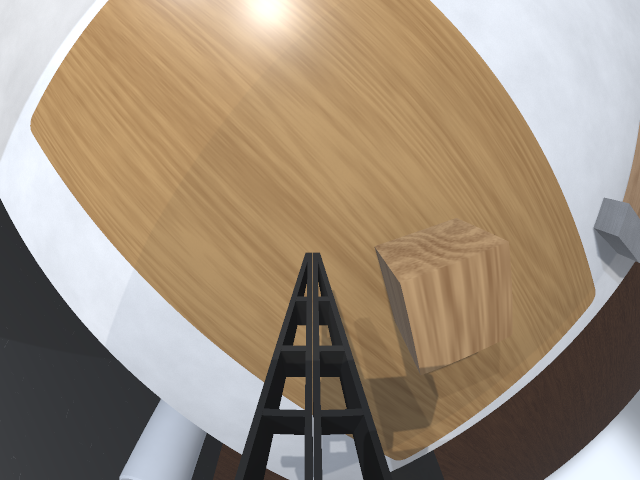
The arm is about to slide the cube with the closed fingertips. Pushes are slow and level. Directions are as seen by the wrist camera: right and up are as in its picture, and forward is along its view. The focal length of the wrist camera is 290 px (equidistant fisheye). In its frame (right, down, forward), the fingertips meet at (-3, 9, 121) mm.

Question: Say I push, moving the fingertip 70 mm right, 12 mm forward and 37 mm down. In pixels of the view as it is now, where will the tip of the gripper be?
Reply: (450, 330)

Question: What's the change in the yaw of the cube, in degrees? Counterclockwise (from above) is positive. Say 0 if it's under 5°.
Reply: 25

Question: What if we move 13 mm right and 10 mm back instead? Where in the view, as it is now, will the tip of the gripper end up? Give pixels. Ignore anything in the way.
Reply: (347, 262)

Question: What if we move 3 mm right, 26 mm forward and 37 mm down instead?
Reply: (320, 327)

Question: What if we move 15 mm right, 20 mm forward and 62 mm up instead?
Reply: (343, 135)

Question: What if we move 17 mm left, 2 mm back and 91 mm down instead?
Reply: (279, 440)

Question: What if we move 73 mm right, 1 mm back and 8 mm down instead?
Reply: (472, 276)
